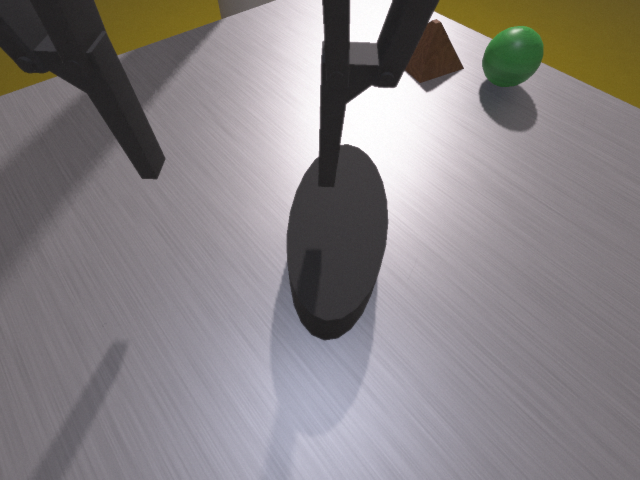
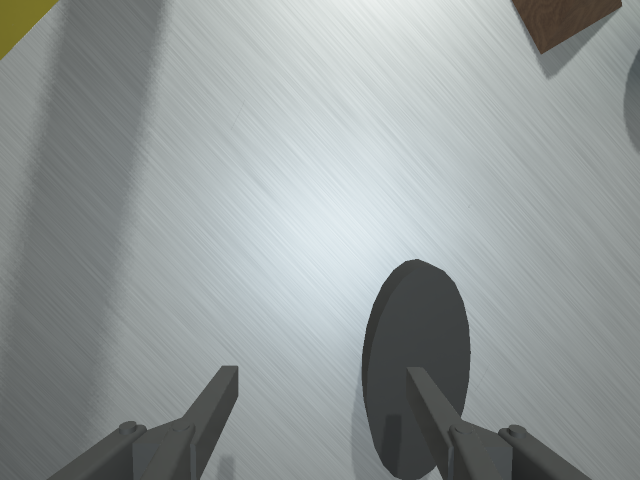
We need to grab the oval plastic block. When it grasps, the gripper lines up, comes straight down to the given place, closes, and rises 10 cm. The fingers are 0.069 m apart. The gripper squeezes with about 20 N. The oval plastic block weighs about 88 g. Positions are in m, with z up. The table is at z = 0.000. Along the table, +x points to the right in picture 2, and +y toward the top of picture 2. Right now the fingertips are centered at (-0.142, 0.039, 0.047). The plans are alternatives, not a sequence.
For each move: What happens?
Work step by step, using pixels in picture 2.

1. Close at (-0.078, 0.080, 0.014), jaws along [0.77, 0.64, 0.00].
Open fingertips: (397, 317) and (509, 227)
Their height above the table: 0.014 m
Way in: a finger hits the oval plastic block at (399, 343).
Answer: A finger hits the oval plastic block on the way in.

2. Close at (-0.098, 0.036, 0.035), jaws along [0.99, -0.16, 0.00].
Open fingertips: (344, 367) and (498, 391)
Their height above the table: 0.035 m
Way in: clear.
Between the pads: nothing. They close 0.010 m short of it.
Answer: The fingers miss it, and close on air.

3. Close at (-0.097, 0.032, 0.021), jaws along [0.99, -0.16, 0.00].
Open fingertips: (343, 362) and (486, 384)
Their height above the table: 0.021 m
Way in: clear.
The fingers overlap it by 0.004 m from their tips.
Width at the pads: 0.046 m
Once gripped, the pads press on it head-on.
Weight: about 88 g
Center of mass: (412, 365), 0.001 m horizontally from the middle of where it's gripped
The pads can hold that.
Answer: It's held firmly, and lifts cleanly.
